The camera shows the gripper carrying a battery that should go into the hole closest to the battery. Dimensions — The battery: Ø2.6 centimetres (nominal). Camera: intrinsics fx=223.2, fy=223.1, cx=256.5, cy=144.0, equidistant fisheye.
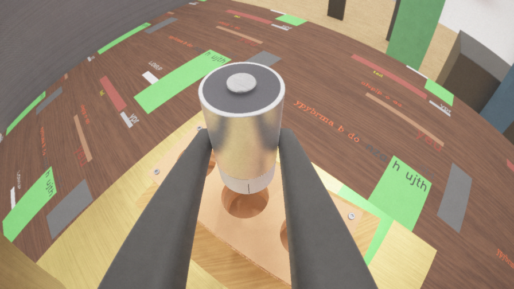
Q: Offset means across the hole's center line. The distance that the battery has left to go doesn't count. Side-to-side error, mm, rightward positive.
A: 4.0 mm
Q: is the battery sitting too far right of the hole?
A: yes
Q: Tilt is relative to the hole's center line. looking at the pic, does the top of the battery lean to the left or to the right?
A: right
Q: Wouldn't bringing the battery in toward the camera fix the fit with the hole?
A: Yes
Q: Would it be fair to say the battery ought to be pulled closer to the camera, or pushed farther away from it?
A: pulled
